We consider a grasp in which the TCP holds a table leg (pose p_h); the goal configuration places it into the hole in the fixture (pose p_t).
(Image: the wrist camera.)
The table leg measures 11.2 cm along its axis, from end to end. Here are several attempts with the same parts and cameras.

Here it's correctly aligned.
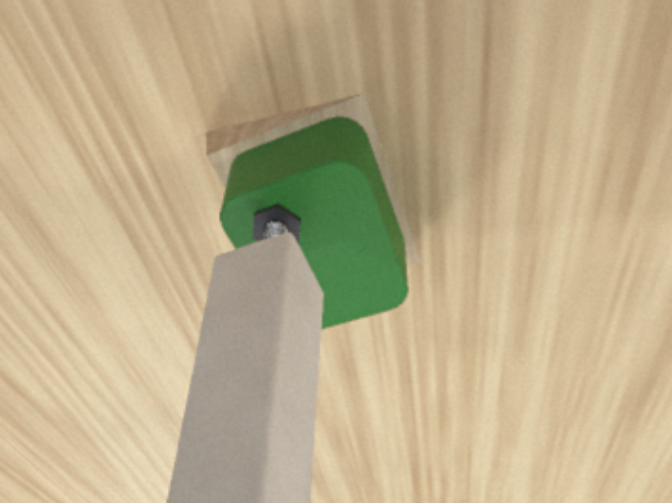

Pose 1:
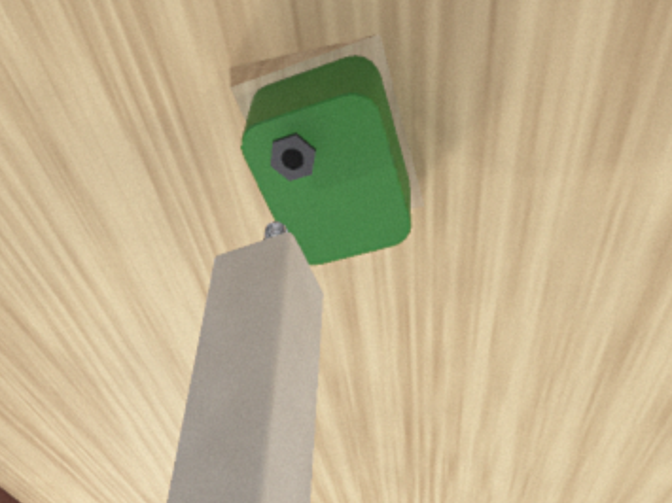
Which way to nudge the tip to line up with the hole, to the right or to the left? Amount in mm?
1.1 mm right
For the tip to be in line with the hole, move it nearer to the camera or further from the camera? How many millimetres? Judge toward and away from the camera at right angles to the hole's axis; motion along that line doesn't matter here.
3.9 mm nearer
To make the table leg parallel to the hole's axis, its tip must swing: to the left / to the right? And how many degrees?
2 degrees right
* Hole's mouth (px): (292, 159)
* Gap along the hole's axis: 27.2 mm

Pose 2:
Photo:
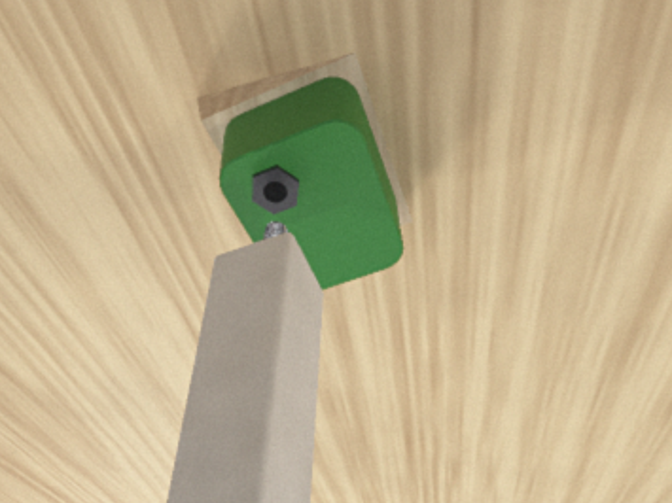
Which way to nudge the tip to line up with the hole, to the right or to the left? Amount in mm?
0.5 mm left
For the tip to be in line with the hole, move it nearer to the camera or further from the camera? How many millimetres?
3.4 mm nearer
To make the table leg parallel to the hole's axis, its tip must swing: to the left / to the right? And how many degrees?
4 degrees left
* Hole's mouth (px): (275, 192)
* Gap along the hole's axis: 11.4 mm

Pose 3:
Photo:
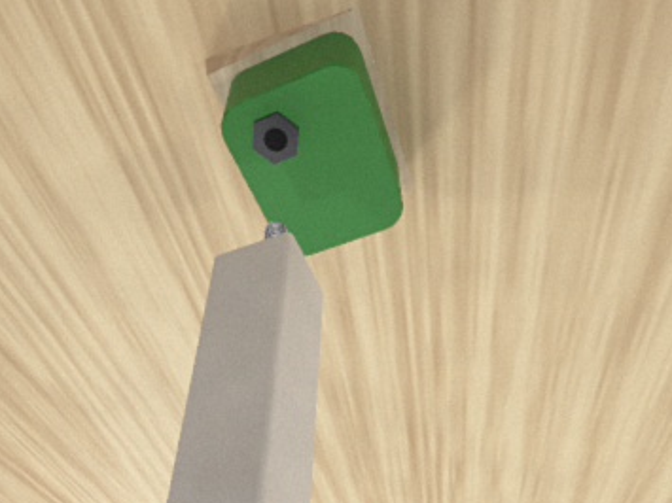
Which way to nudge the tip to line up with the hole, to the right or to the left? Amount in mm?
2.7 mm left
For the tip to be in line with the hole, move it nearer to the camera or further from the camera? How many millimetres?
11.1 mm nearer
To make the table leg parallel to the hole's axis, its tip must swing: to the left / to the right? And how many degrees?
1 degree left
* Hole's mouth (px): (275, 140)
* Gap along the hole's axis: 24.3 mm

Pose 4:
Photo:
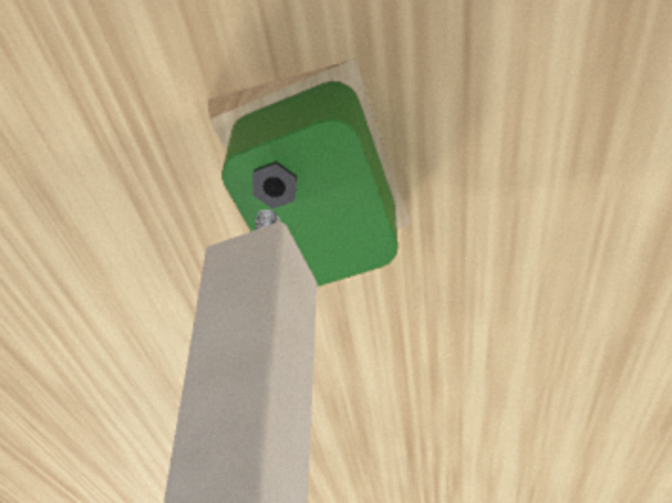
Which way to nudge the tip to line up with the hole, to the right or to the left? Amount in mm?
0.5 mm right
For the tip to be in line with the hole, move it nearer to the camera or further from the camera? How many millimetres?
3.4 mm further
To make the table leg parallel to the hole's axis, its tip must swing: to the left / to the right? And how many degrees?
1 degree right
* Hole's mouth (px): (274, 187)
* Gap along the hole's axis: 19.9 mm

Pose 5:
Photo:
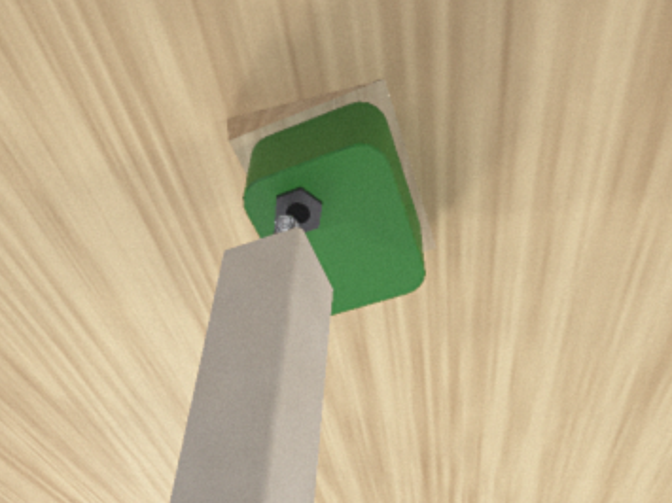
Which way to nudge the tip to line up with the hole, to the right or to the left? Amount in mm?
2.6 mm right
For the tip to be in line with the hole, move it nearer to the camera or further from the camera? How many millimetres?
0.7 mm further
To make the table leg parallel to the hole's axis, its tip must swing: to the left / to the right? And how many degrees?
1 degree left
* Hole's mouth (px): (298, 213)
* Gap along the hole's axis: 6.6 mm

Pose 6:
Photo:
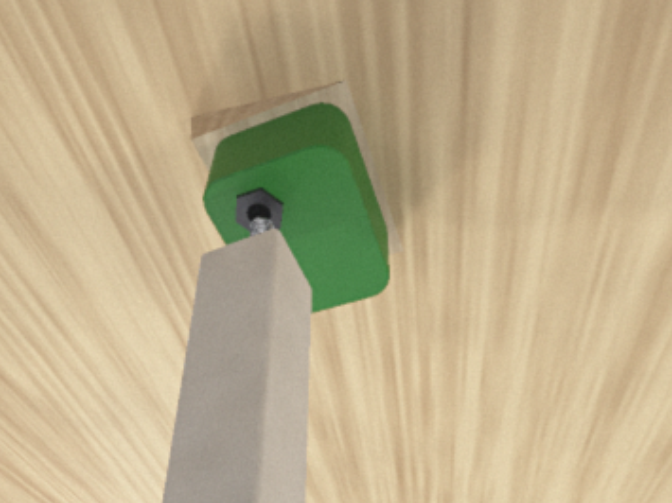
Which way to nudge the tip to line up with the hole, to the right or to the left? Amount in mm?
1.3 mm left
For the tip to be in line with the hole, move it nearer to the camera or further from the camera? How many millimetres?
0.0 mm
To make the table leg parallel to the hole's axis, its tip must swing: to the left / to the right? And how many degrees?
2 degrees right
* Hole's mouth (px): (258, 214)
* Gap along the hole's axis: 5.0 mm

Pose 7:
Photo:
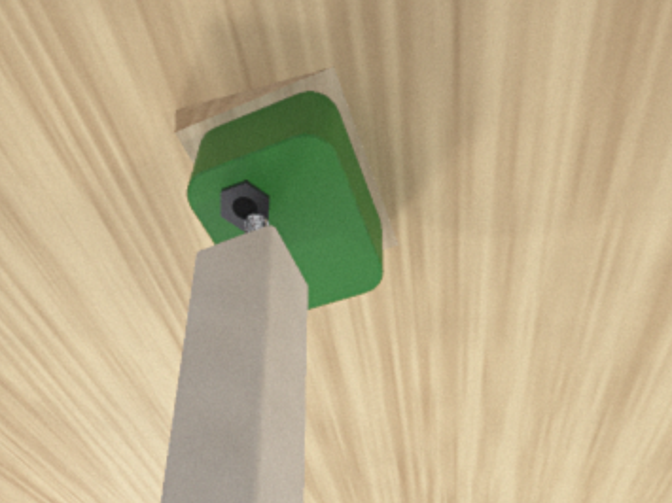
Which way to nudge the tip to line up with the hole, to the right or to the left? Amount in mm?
3.6 mm left
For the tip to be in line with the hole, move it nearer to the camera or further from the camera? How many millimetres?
2.8 mm nearer
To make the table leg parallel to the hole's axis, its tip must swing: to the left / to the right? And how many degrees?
3 degrees right
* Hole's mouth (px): (244, 208)
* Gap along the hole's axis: 0.9 mm
